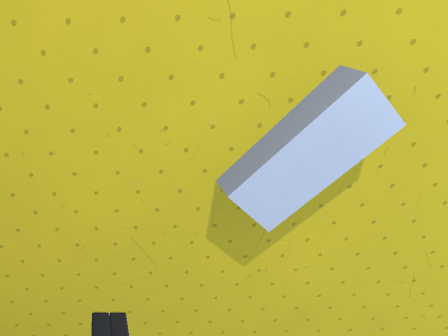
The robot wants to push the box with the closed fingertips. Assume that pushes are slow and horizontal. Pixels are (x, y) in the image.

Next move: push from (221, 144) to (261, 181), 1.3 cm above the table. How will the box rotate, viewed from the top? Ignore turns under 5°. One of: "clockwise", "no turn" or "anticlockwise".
anticlockwise
